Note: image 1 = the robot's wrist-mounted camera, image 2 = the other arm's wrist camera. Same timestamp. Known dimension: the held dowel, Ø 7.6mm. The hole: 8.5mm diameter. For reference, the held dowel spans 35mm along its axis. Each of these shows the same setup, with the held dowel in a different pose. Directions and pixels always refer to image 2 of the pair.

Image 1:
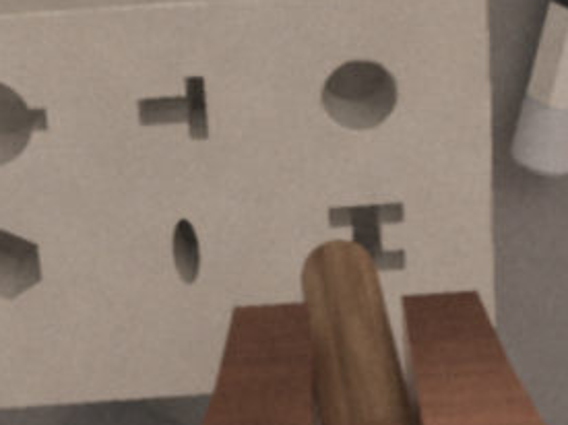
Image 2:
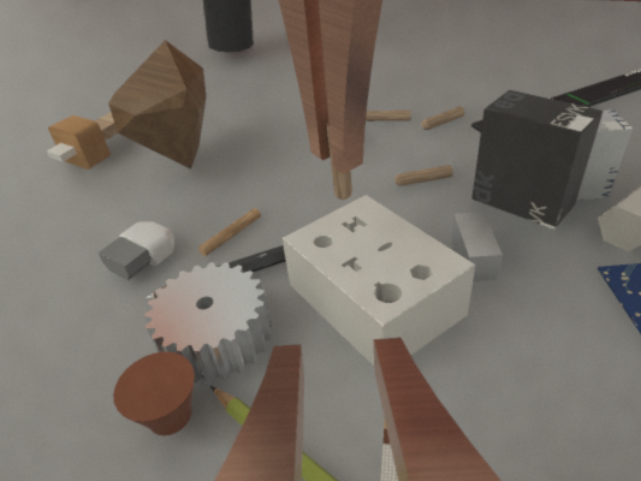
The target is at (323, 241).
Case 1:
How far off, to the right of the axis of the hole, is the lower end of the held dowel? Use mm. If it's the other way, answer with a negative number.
10
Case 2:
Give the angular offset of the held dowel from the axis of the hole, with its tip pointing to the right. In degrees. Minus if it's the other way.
1.4
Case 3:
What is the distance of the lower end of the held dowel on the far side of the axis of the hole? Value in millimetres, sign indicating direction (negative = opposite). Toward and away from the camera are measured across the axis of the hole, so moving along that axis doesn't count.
2
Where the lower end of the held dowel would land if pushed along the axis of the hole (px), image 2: (346, 236)
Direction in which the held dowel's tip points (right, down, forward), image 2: [0.12, 0.76, 0.64]

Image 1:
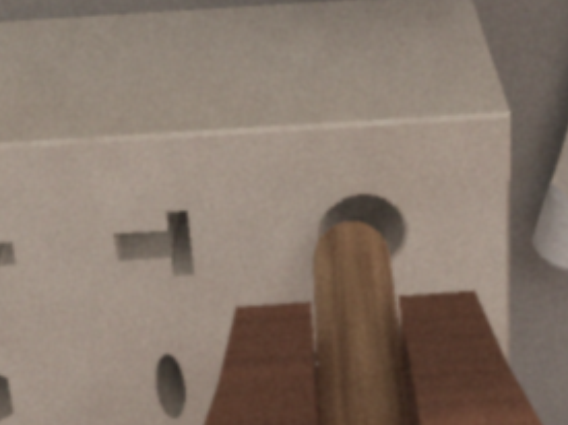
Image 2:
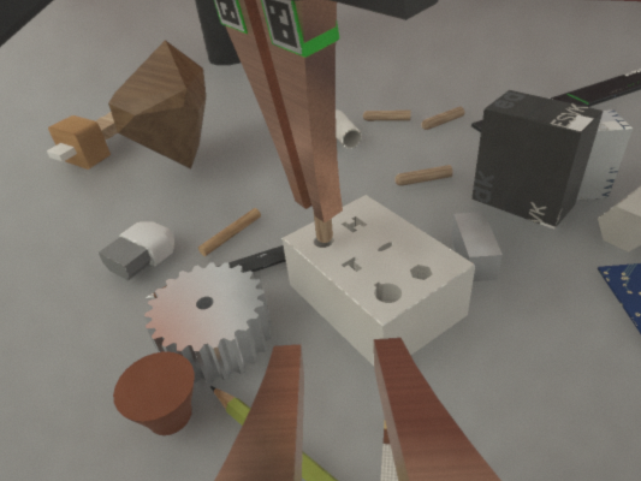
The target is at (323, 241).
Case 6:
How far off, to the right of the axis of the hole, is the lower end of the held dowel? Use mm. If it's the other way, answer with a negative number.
1
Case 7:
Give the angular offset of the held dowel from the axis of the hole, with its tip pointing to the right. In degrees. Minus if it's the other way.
-0.2
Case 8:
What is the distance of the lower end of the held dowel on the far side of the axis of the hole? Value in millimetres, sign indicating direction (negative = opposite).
-1
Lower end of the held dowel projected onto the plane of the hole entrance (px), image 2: (325, 242)
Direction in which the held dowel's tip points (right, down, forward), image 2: [0.10, 0.75, 0.65]

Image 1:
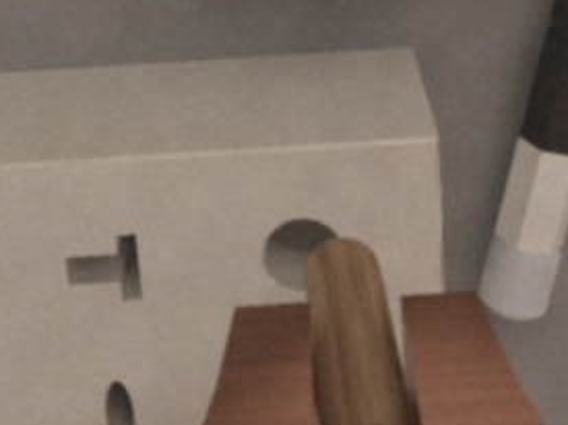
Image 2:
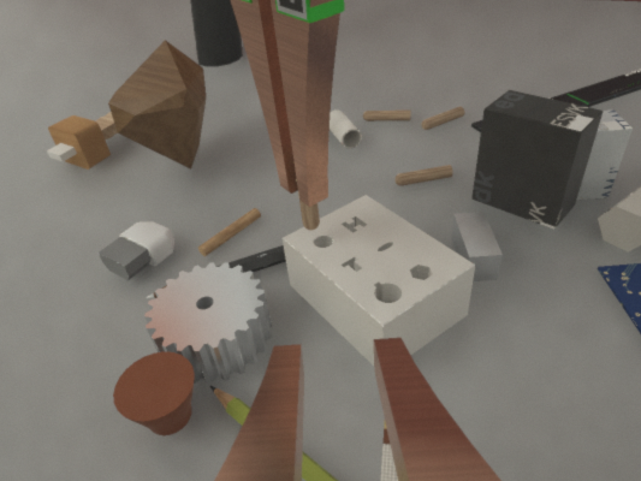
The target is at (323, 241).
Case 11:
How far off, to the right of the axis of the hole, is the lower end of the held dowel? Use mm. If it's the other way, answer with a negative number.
-4
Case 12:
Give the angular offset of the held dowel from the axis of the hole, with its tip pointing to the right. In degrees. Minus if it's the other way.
0.1
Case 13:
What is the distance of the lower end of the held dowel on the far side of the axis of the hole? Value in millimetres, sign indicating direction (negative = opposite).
2
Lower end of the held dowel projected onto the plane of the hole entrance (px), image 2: (313, 239)
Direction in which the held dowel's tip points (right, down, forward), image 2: [0.10, 0.78, 0.62]

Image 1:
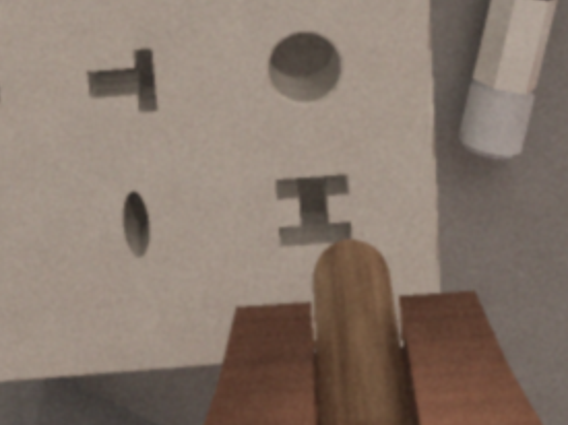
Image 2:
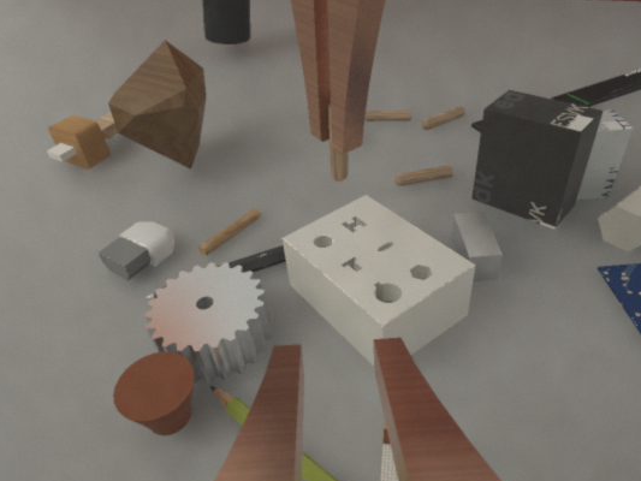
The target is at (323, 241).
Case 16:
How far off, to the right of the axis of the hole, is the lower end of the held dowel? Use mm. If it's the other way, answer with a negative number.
9
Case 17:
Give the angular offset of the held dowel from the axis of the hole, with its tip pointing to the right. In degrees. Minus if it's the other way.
-2.7
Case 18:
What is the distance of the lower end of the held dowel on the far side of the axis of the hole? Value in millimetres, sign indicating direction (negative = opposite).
9
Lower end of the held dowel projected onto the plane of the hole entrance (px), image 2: (342, 226)
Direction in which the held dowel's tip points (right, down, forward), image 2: [0.05, 0.74, 0.67]

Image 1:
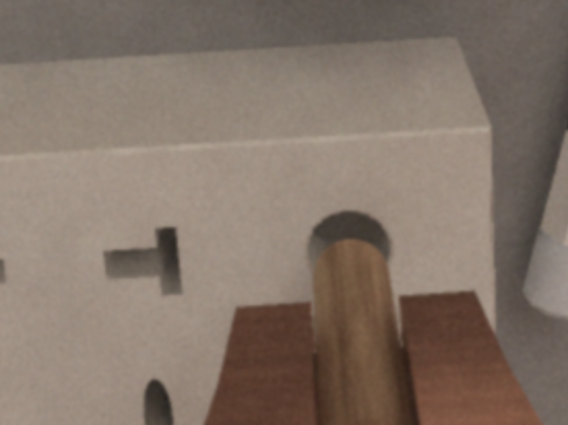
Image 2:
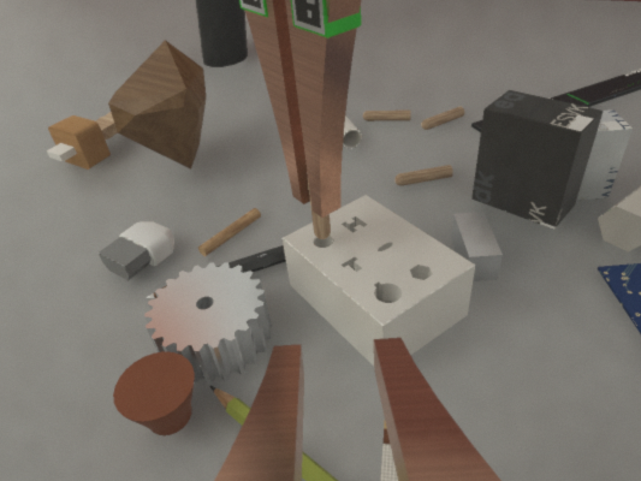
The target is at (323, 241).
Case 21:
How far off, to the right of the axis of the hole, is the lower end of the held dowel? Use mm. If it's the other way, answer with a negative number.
0
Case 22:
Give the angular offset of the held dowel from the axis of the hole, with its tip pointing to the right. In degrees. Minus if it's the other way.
0.0
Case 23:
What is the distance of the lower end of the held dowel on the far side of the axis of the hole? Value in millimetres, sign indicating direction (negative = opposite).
0
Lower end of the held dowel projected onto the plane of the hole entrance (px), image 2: (323, 241)
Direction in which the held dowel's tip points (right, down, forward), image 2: [0.10, 0.75, 0.65]

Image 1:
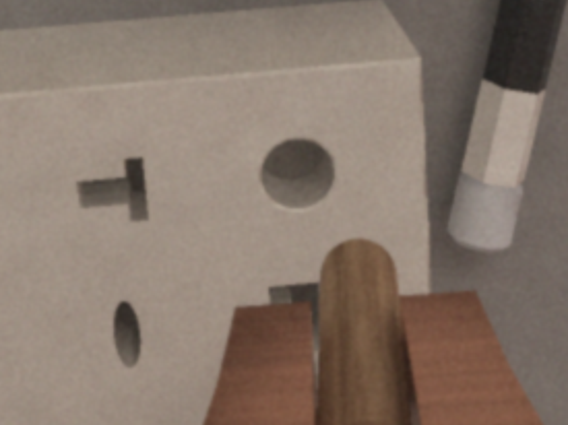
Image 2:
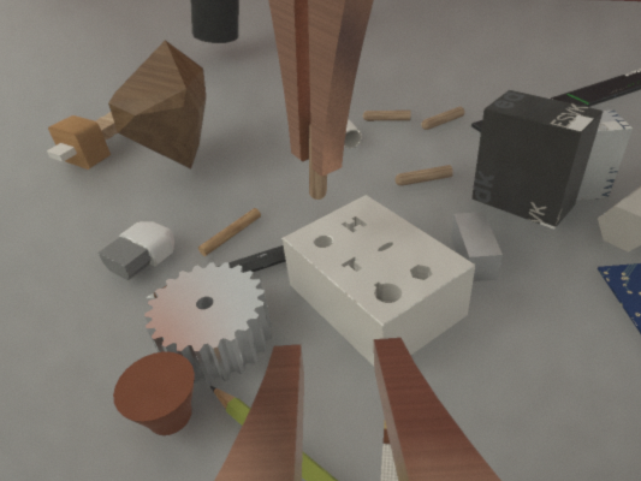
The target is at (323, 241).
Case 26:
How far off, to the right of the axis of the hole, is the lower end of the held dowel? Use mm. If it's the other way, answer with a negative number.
-1
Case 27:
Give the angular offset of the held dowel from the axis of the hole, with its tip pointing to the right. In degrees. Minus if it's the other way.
-5.9
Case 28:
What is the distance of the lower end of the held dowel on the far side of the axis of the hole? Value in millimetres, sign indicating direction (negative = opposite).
5
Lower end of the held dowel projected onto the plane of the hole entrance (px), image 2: (321, 234)
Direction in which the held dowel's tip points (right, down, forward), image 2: [-0.01, 0.71, 0.70]
